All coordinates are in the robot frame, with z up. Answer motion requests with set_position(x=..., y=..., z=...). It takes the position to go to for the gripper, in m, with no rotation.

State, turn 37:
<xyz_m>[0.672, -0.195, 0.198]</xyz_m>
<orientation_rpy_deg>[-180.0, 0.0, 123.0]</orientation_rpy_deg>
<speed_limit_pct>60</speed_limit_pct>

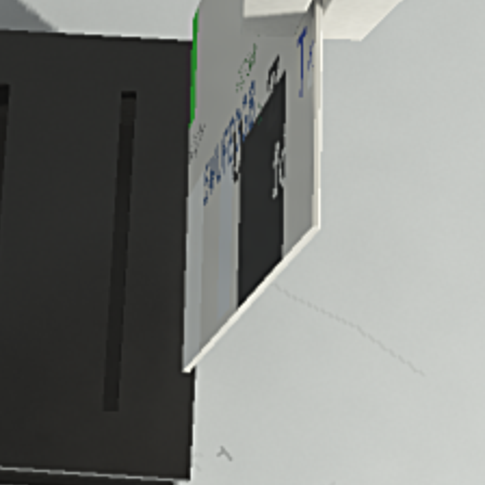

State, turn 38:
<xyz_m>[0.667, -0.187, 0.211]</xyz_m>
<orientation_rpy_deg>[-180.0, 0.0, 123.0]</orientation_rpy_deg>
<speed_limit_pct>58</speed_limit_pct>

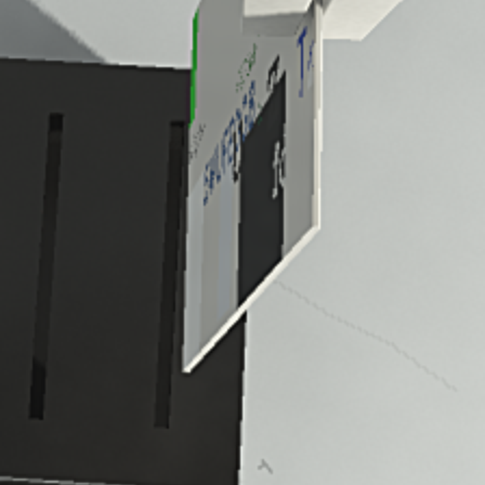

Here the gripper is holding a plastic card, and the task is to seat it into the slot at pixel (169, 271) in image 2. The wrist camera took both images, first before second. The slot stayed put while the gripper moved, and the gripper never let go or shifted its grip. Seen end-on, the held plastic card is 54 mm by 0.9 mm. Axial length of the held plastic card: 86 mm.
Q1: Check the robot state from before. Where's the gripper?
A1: [0.667, -0.187, 0.211]

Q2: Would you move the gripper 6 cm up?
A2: set_position(x=0.667, y=-0.187, z=0.271)

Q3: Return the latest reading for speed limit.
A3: 58%

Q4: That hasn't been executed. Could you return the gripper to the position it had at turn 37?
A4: set_position(x=0.672, y=-0.195, z=0.198)
